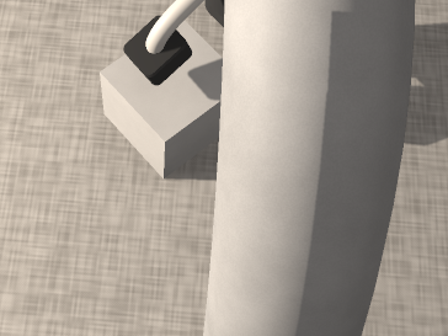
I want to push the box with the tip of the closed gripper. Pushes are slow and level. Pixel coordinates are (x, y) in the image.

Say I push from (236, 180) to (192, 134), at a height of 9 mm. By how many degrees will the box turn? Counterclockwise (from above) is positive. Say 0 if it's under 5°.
0
